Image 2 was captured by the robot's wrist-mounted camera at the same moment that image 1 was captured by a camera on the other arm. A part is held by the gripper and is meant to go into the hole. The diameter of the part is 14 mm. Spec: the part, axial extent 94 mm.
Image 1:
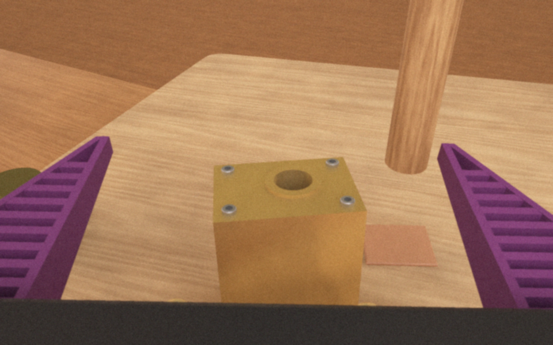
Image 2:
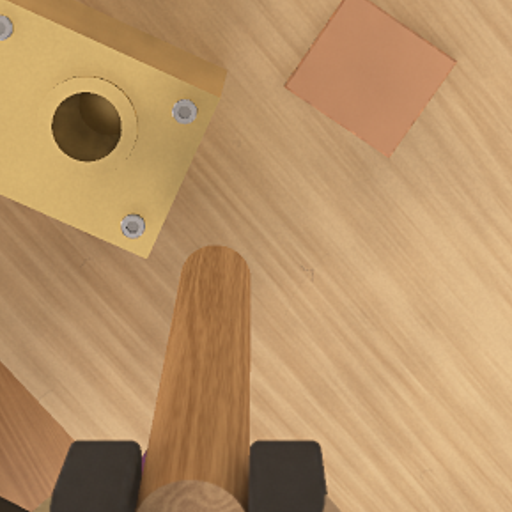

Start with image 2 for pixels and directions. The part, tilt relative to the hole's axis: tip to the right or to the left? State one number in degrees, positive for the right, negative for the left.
0
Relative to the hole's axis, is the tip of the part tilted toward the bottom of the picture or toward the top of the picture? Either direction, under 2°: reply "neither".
up
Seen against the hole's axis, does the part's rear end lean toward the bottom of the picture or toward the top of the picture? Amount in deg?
3° down
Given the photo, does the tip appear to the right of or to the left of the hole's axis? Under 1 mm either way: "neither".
right
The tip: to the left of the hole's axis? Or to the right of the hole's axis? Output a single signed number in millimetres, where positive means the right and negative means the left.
27
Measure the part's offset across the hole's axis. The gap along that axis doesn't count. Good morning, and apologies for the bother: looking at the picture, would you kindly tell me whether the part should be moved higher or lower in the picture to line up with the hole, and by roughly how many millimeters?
Higher, by 28 mm
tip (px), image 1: [405, 162]
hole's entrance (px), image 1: [293, 179]
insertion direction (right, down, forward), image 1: [0.02, 0.85, 0.52]
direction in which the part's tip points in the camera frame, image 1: [-0.01, 0.83, 0.56]
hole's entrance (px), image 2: [86, 127]
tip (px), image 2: [215, 278]
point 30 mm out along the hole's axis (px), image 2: [62, 150]
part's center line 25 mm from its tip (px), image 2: [211, 324]
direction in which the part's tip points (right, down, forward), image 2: [0.00, -0.25, 0.97]
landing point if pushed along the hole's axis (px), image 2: [217, 261]
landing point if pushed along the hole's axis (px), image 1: [401, 194]
